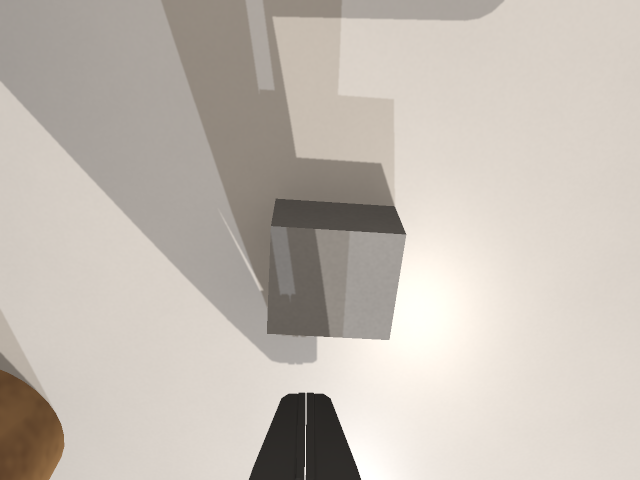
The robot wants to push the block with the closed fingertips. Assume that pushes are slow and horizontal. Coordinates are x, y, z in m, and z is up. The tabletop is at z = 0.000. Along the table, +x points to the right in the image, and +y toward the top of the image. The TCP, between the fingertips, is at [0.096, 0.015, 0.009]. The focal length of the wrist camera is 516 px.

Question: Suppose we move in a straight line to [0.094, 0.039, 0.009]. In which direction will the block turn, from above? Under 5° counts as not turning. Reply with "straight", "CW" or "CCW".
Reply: CW
